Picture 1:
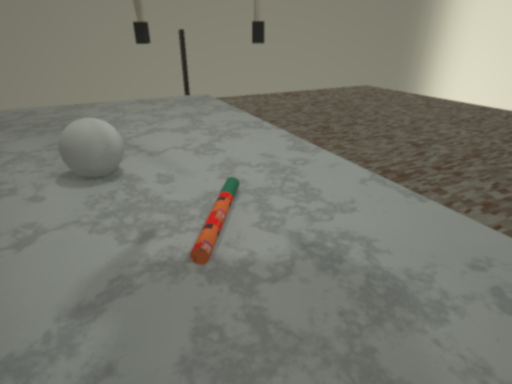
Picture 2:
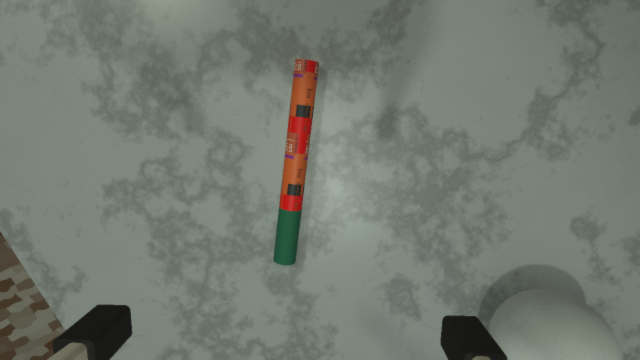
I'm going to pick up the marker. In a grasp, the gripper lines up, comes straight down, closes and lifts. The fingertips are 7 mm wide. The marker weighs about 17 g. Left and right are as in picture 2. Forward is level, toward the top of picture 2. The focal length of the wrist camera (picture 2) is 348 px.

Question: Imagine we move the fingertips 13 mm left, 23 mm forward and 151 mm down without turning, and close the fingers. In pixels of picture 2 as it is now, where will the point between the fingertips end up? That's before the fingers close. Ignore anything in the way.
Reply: (291, 167)

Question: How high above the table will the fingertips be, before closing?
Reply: 7 mm

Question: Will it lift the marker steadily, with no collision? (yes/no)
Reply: yes

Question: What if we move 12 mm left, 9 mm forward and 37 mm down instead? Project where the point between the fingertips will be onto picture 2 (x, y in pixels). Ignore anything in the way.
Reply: (263, 247)

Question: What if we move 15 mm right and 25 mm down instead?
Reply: (337, 283)

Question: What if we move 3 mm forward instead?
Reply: (285, 317)
